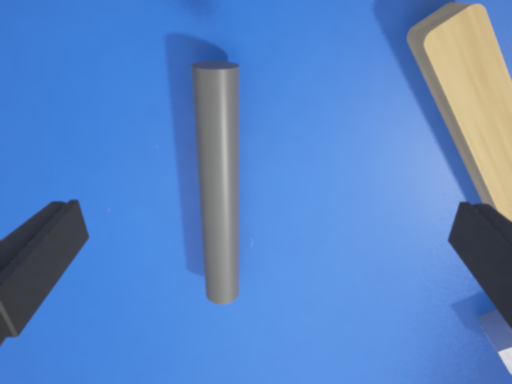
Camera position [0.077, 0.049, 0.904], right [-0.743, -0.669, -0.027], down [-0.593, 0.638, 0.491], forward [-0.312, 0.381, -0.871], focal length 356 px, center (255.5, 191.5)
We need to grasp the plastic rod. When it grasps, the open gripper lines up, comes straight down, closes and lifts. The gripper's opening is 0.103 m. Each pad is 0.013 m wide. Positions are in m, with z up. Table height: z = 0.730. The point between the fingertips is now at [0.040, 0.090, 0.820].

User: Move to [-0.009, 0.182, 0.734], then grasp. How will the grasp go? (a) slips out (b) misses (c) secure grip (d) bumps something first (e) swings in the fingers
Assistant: c

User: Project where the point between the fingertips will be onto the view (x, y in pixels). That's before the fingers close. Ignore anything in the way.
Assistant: [224, 275]

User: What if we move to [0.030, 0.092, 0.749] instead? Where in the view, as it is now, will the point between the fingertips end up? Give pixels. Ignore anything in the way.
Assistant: [278, 147]

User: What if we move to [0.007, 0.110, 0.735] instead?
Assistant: [286, 187]

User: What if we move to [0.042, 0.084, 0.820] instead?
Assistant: [275, 199]

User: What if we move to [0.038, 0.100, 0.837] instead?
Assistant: [243, 285]

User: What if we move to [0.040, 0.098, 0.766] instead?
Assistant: [254, 158]

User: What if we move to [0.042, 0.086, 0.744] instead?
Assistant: [269, 117]

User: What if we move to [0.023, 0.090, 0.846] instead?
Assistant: [318, 322]
